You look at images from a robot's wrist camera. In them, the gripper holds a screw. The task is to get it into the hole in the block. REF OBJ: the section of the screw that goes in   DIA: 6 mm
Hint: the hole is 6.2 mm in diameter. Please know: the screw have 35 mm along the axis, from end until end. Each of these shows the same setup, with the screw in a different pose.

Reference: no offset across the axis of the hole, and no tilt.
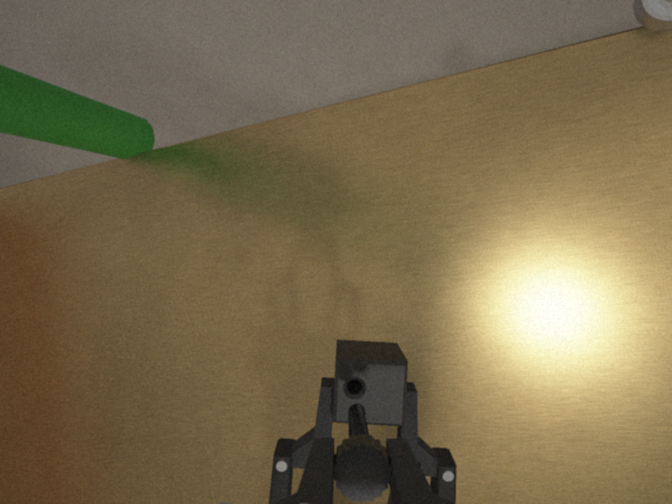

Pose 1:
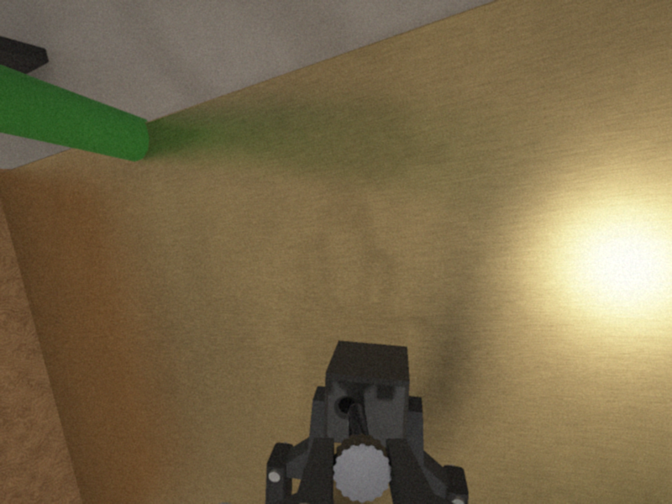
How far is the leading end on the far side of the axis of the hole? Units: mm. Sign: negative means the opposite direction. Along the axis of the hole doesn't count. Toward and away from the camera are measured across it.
-0.9
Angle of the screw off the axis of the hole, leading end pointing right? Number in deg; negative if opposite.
-6

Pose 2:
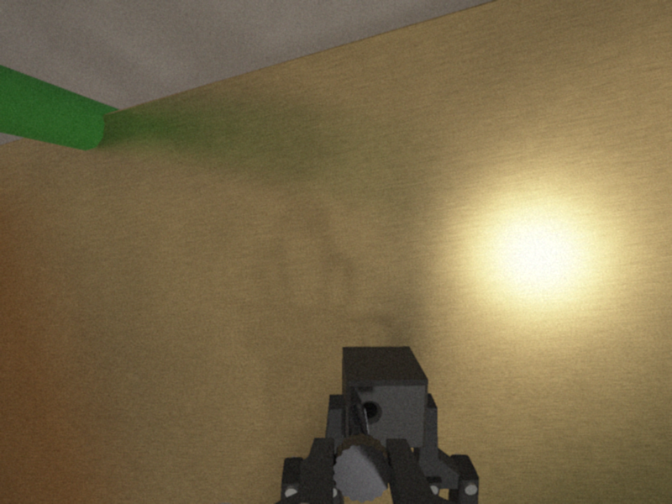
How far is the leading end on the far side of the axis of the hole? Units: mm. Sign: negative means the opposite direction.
-3.5
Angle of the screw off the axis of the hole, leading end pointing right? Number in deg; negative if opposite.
+1

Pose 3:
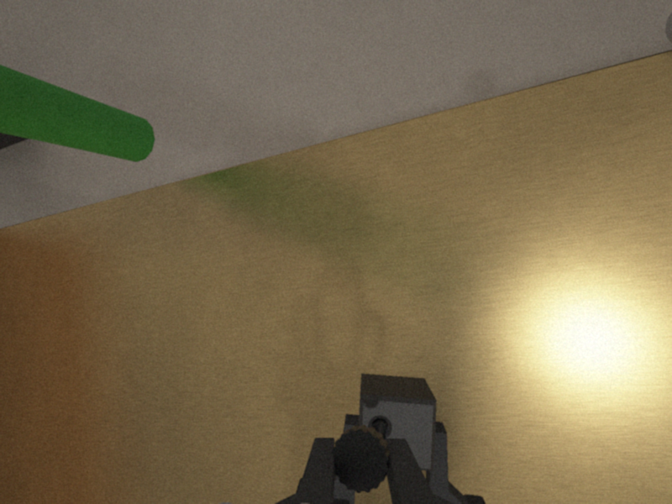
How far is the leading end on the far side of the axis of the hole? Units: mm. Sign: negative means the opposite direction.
-5.4
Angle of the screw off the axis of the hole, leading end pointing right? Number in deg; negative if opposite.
+10
